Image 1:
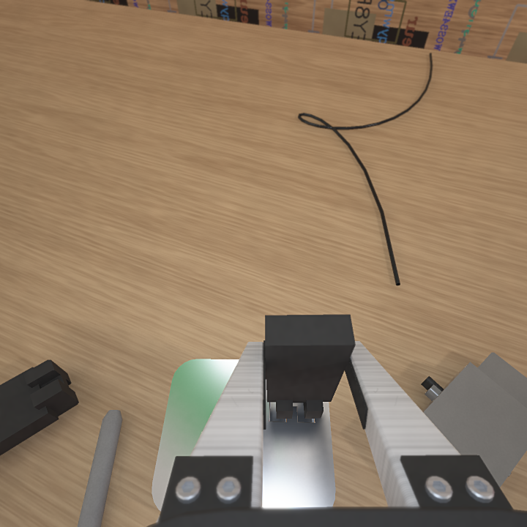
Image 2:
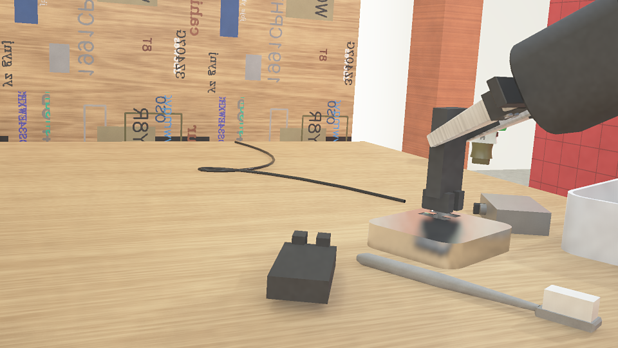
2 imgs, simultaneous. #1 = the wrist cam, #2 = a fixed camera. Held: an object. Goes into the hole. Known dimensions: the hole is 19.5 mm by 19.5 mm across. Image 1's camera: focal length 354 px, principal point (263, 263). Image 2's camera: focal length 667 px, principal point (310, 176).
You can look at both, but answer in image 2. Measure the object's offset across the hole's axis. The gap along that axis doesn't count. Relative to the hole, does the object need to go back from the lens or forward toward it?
Forward toward the lens, 2 mm.
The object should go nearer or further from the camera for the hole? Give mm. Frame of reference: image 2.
Nearer, 2 mm.
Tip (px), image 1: (297, 396)
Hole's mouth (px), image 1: (291, 398)
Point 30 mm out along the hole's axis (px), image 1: (295, 374)
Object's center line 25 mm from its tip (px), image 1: (300, 376)
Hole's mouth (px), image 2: (439, 214)
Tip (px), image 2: (442, 209)
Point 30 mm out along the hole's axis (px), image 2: (444, 168)
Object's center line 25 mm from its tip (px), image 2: (445, 170)
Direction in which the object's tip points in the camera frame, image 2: [-0.06, 0.98, 0.17]
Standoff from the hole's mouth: 3 mm
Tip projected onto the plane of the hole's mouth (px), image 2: (441, 214)
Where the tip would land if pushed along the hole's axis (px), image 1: (296, 399)
